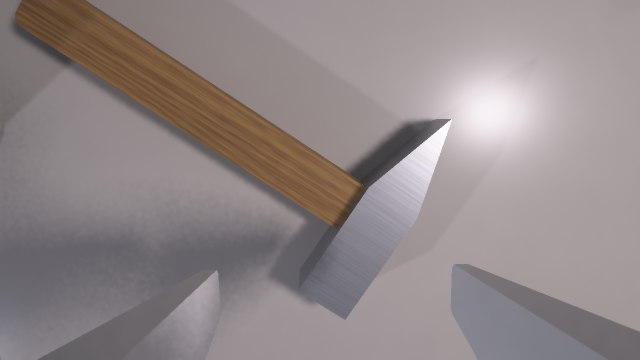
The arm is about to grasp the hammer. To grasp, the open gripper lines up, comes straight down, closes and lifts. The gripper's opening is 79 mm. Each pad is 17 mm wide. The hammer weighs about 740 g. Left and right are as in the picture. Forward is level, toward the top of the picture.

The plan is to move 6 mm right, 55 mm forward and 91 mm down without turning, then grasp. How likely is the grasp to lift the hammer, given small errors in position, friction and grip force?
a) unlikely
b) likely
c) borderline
a
